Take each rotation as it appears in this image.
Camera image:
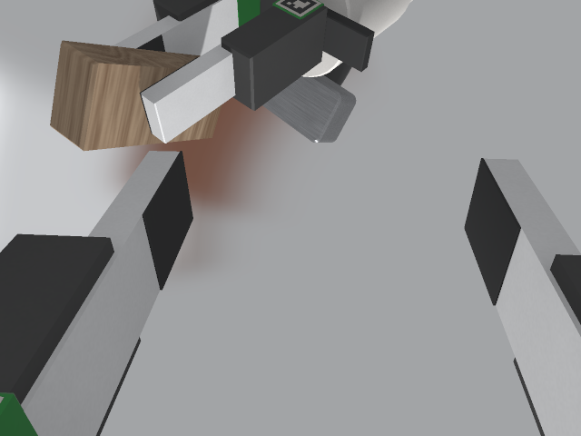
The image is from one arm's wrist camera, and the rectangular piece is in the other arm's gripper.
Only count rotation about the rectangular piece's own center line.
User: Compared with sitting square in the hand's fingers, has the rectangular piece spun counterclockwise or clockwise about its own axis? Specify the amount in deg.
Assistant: Counterclockwise, 3°
